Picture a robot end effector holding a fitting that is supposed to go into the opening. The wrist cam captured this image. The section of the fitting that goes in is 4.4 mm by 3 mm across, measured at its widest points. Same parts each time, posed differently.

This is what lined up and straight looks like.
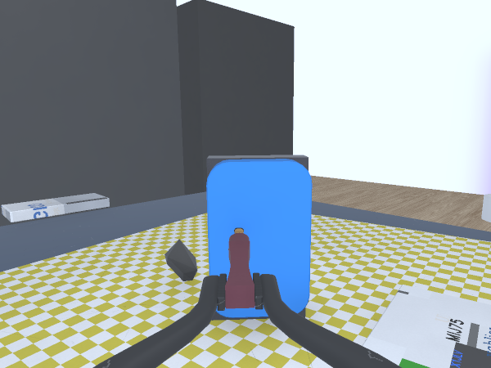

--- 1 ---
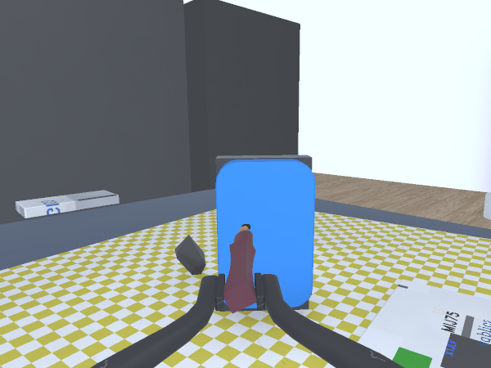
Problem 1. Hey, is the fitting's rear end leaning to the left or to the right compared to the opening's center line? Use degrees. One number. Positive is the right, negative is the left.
-1
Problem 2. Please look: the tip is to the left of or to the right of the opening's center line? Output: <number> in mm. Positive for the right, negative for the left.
-1.2
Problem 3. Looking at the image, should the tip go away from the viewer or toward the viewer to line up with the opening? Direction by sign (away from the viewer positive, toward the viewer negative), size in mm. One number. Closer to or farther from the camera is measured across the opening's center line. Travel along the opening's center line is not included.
2.3
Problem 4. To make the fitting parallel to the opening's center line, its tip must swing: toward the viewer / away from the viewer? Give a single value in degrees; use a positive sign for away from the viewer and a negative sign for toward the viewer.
1
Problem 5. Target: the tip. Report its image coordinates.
(243, 229)

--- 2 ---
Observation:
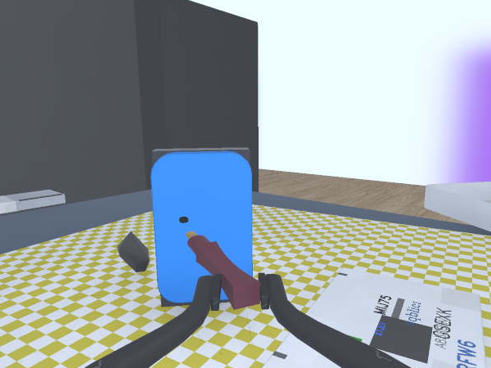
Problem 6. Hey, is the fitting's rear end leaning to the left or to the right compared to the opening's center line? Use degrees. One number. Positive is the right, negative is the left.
16
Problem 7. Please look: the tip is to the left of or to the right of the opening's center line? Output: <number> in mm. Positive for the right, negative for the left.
4.3
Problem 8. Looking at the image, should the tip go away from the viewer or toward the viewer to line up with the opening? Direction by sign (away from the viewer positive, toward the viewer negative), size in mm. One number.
-1.9
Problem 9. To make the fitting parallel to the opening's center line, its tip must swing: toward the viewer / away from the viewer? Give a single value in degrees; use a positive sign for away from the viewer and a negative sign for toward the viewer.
-4
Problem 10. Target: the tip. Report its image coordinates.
(190, 234)

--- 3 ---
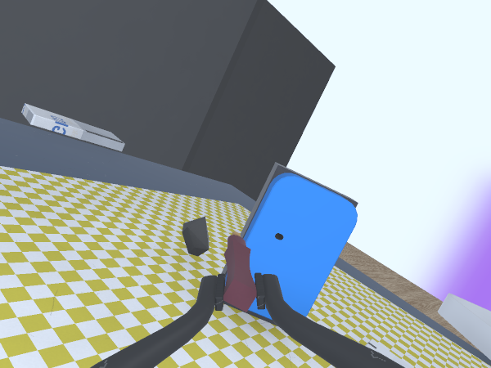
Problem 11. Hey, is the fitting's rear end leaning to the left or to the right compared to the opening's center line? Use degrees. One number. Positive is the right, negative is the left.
1
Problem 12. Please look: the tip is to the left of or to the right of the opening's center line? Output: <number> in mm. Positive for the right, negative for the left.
-21.6
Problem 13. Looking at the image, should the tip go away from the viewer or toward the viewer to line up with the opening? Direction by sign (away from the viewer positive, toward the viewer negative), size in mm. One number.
11.5
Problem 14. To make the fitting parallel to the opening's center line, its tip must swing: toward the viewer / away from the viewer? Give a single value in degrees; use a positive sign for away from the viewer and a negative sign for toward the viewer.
-2
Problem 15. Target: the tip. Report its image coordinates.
(236, 235)

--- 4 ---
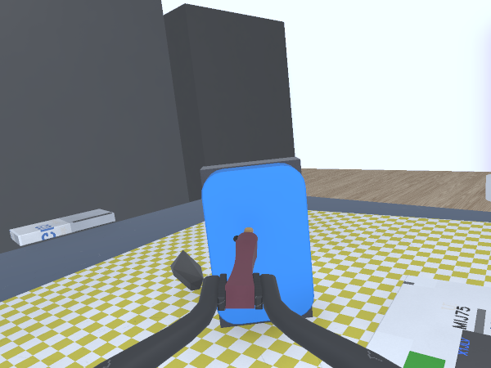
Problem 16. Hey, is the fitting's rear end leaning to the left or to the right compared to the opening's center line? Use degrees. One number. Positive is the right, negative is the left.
-4
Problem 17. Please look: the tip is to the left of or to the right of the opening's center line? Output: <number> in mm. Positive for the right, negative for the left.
5.5
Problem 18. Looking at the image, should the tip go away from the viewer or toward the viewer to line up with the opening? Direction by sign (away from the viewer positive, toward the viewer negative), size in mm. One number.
4.8
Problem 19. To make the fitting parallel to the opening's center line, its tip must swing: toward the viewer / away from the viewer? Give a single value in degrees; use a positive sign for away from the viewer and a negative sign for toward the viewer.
0
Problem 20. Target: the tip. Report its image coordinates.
(248, 230)

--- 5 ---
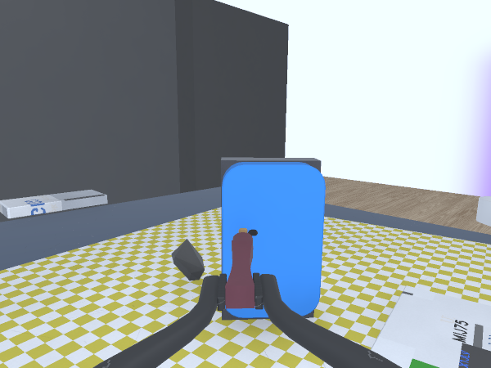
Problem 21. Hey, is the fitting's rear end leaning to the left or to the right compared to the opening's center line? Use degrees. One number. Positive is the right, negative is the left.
-3
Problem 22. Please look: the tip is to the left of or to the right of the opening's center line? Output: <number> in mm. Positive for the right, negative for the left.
-4.5
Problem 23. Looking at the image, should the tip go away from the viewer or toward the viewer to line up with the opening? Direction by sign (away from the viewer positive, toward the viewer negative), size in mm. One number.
2.7
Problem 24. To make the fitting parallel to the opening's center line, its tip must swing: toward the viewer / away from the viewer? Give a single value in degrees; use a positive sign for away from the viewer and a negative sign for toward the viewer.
-1
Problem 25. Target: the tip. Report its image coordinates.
(243, 230)

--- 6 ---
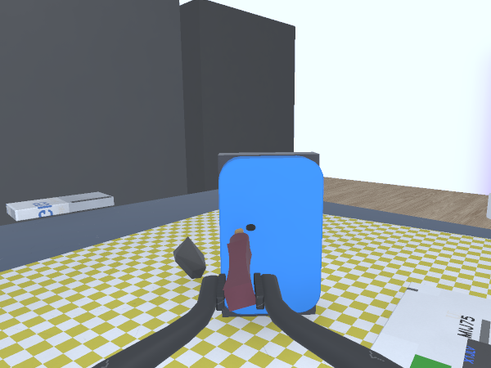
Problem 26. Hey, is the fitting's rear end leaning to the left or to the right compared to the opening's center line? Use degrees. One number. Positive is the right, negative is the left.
0
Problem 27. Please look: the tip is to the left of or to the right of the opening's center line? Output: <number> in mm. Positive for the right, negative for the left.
-5.8
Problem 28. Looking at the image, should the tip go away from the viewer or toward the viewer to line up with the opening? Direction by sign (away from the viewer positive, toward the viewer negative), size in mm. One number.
-1.2
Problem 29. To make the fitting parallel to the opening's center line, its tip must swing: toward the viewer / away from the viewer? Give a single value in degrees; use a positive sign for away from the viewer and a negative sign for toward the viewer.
0
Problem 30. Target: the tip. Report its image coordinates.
(239, 231)
